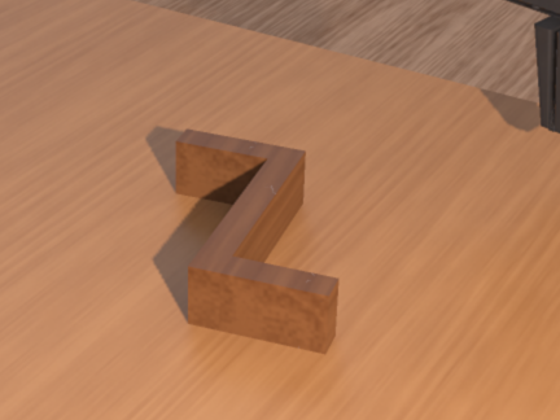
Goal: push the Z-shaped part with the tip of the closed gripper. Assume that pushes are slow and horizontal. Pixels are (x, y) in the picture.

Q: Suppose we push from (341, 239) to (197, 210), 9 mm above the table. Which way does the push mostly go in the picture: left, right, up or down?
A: left

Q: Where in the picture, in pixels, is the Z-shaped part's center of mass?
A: (250, 232)

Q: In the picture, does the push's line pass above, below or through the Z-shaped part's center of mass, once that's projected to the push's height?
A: Above it

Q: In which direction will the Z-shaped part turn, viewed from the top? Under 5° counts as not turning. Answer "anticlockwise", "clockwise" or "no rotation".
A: anticlockwise
